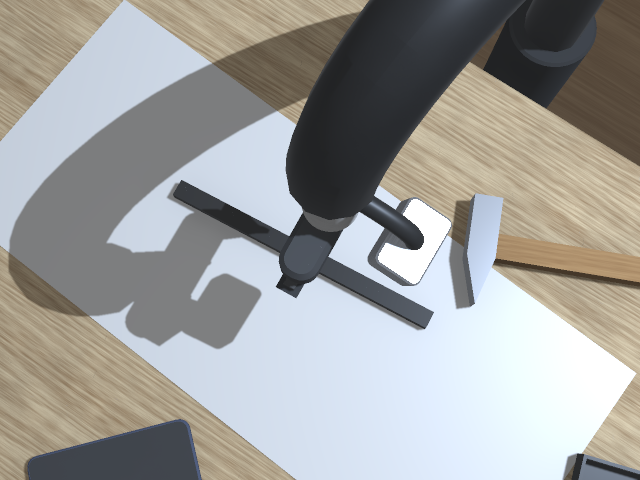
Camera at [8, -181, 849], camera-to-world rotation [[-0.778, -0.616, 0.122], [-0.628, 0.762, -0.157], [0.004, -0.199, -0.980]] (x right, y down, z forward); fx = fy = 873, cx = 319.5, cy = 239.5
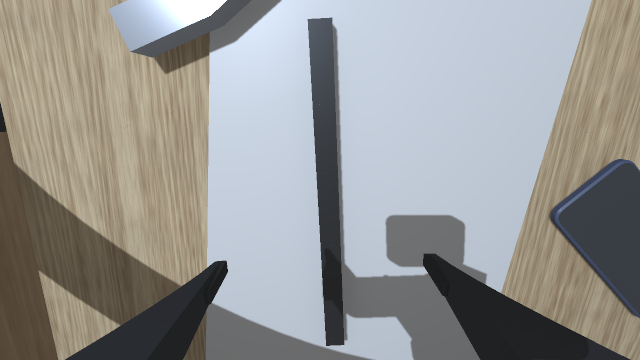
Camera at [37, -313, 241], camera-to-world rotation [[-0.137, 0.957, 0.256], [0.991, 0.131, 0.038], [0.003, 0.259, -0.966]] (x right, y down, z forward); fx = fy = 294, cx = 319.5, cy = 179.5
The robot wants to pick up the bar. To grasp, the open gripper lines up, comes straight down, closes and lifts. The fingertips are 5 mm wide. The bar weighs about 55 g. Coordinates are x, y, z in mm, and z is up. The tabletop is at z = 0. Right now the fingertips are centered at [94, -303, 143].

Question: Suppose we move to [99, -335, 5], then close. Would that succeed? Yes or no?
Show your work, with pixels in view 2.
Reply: Open fingertips: [238, 176] and [326, 173]
Their height above the table: 5 mm
Way in: a finger hits the bar at [327, 178].
Answer: No
